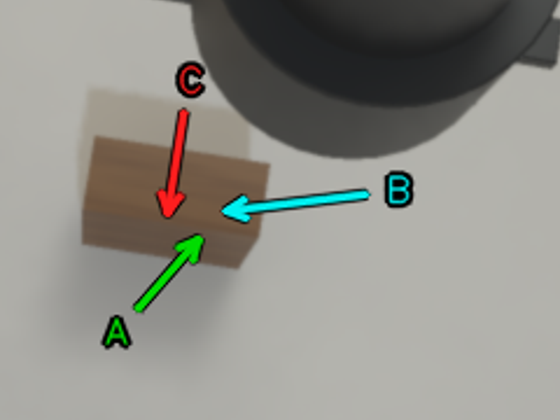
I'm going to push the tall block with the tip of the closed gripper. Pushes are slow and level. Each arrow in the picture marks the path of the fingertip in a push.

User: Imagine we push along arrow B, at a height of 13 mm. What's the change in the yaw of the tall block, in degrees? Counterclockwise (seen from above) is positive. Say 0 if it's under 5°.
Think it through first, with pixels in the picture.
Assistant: The push goes from (365, 194) to (226, 211).
In the picture, it goes mostly left.
The center of mass is at (170, 206). Projected to the push's height, it's at (166, 219).
The push's line passes through the center of mass.
Pushing left, through the center of mass, slides it with almost no turn.
Answer: 0
